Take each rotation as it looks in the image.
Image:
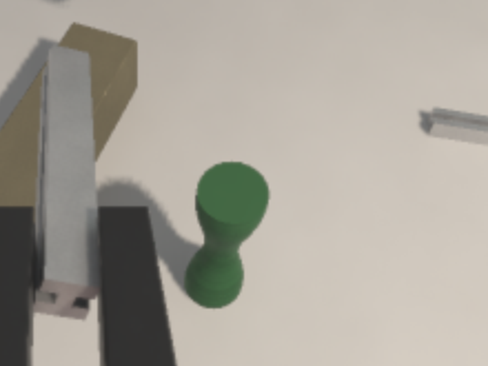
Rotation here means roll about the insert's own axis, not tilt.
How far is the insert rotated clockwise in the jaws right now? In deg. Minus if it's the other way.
+15
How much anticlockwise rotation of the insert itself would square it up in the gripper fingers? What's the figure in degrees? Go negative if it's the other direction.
+15
